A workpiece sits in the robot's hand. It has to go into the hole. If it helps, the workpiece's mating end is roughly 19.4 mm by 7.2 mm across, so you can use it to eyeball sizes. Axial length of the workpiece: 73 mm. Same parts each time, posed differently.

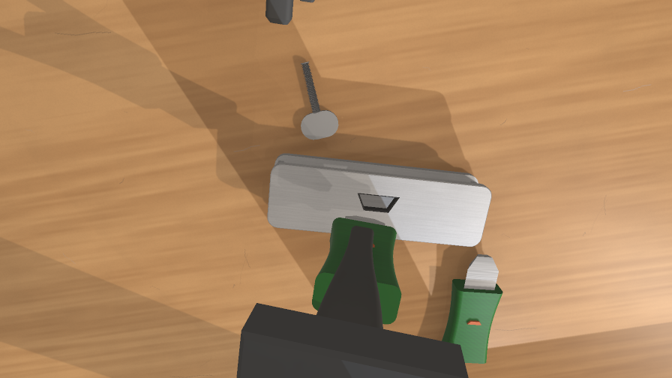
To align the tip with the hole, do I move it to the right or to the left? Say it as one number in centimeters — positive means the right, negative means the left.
0.89
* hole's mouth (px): (377, 203)
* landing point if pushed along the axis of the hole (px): (361, 208)

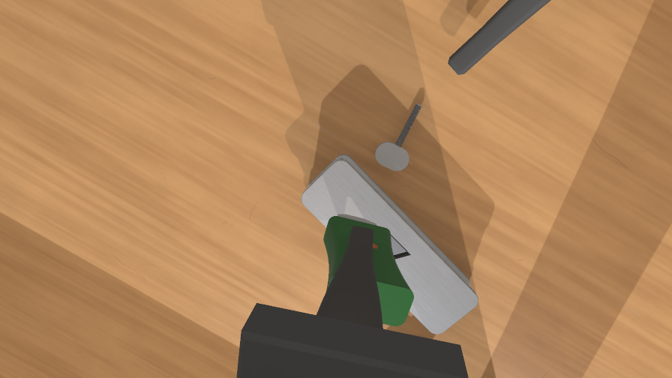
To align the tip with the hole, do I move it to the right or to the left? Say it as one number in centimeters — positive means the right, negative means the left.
1.99
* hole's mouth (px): (391, 246)
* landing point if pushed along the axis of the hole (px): (355, 204)

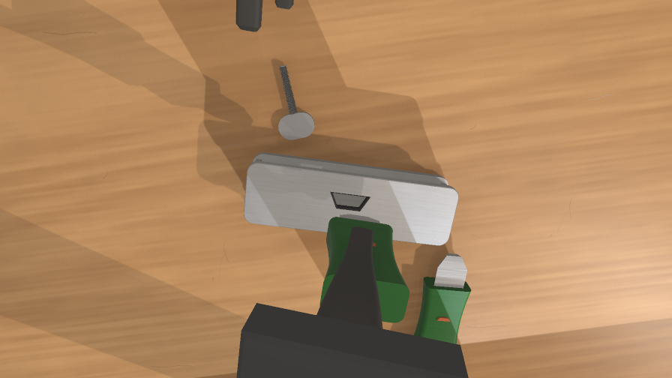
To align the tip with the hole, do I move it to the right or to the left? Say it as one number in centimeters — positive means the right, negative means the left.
-0.28
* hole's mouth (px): (349, 202)
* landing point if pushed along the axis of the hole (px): (354, 200)

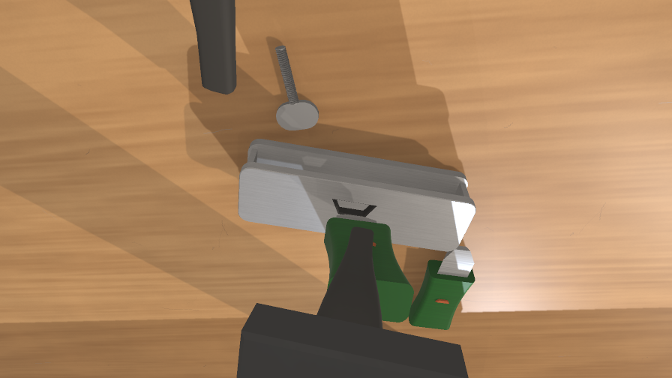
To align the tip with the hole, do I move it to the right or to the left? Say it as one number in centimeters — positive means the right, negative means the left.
-0.06
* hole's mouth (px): (352, 209)
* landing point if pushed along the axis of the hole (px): (353, 212)

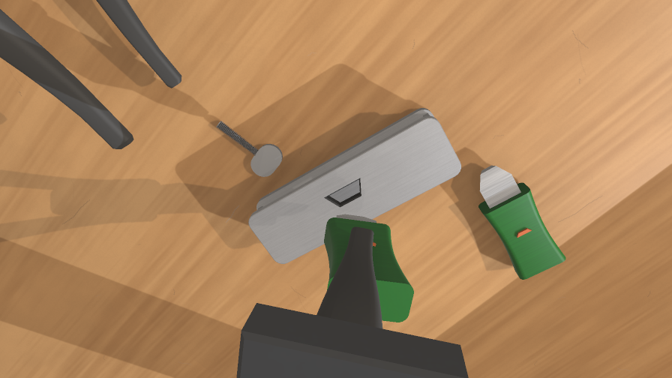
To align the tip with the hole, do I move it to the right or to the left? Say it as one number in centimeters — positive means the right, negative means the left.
-0.45
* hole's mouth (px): (346, 194)
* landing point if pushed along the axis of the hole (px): (354, 201)

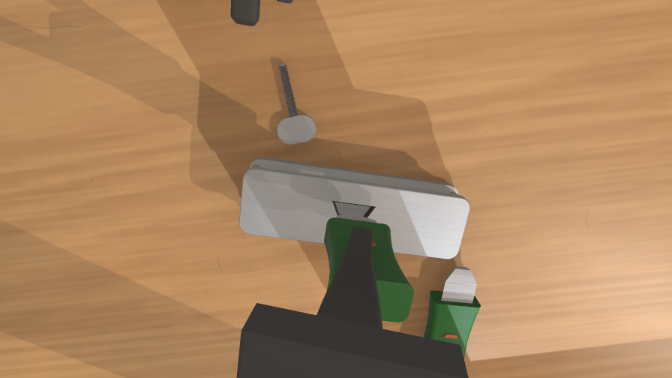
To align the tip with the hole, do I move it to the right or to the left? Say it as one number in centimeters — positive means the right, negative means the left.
0.00
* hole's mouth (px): (352, 212)
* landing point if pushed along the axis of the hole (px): (352, 212)

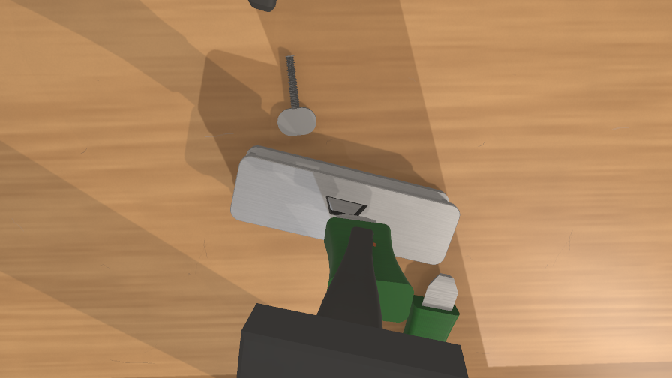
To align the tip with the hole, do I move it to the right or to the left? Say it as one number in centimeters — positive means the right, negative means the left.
-0.39
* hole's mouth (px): (344, 209)
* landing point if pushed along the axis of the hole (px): (352, 210)

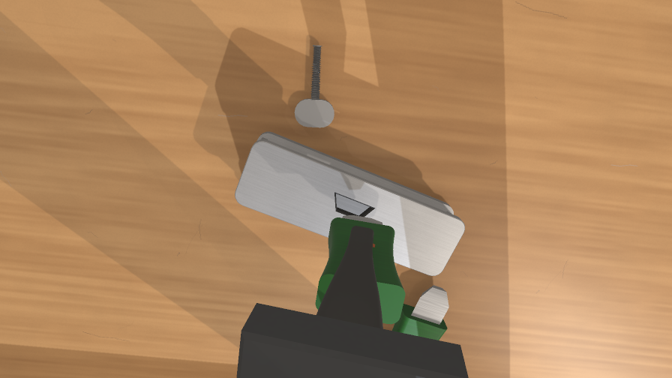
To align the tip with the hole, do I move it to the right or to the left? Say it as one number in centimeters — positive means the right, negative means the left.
-0.38
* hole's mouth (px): (351, 208)
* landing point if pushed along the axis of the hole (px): (360, 214)
